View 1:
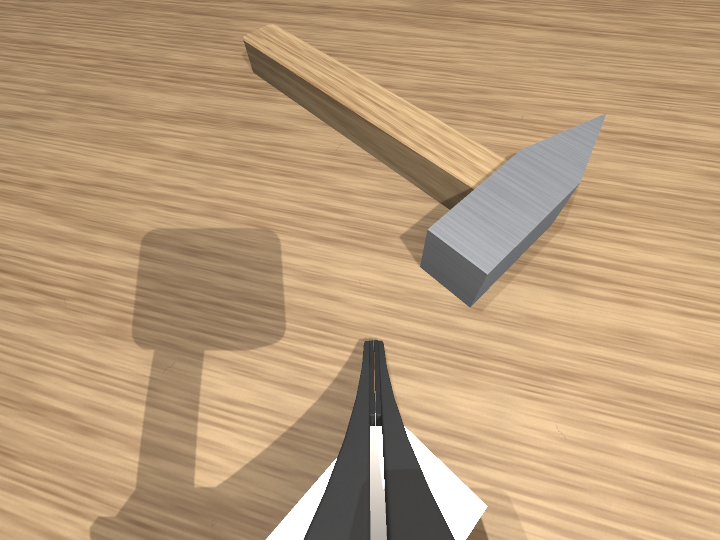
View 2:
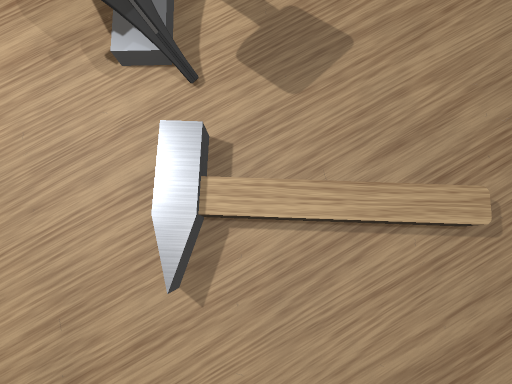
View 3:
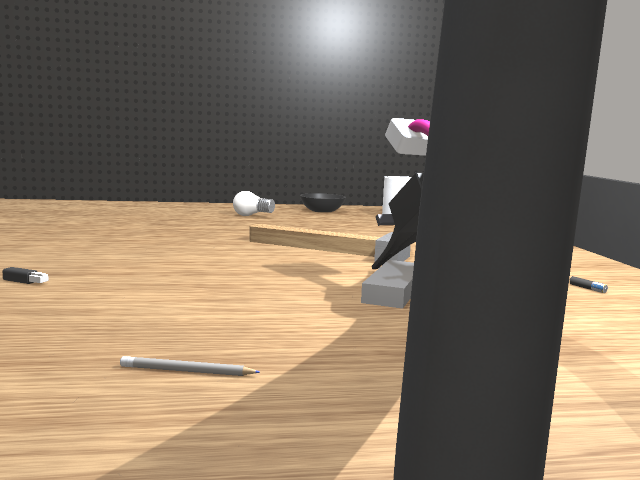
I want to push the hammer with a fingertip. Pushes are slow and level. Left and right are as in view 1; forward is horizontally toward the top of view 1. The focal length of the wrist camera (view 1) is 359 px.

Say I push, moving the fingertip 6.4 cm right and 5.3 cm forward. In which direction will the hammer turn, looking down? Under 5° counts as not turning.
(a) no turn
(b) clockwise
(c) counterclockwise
c

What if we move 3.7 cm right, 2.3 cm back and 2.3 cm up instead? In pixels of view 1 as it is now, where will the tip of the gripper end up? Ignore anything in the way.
[482, 384]
